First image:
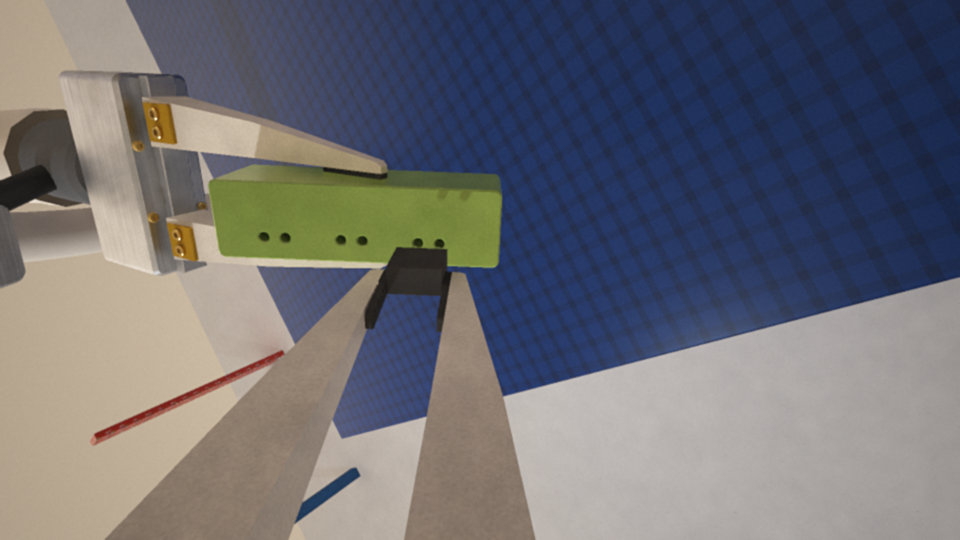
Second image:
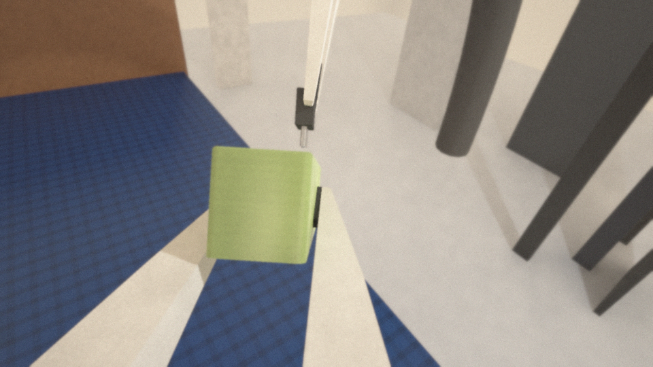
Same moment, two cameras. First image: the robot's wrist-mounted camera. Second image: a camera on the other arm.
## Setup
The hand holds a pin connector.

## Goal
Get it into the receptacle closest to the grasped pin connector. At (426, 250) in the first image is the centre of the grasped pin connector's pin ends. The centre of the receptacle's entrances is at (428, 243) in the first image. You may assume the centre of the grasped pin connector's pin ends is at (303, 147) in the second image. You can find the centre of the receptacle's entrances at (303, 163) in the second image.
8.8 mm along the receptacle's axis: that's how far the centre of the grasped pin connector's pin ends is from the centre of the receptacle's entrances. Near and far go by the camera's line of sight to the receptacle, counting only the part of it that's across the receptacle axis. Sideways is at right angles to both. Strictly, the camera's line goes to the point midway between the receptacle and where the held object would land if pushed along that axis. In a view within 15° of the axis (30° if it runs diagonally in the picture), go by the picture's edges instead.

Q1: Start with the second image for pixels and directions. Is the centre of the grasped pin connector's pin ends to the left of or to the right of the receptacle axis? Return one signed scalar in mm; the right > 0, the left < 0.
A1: 0
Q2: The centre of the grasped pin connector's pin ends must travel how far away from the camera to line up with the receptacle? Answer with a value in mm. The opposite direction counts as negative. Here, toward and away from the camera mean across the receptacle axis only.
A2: 0
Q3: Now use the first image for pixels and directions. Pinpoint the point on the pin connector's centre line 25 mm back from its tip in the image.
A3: (416, 277)
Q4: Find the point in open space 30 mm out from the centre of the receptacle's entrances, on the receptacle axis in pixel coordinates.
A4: (417, 273)
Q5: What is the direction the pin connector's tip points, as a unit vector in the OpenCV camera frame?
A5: [0.02, -0.36, 0.93]
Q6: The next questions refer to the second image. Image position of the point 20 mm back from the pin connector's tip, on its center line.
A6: (305, 109)
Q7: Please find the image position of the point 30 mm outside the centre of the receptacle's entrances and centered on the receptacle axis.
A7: (306, 106)
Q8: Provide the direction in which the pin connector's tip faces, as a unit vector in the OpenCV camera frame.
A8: [-0.06, 1.00, 0.01]
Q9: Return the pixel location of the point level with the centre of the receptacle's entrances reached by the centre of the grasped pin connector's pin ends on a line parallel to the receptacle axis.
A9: (302, 163)
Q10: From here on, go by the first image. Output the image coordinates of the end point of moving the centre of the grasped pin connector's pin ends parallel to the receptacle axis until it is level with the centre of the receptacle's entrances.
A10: (428, 242)
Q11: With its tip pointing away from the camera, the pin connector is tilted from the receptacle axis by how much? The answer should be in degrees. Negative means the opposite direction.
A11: 0
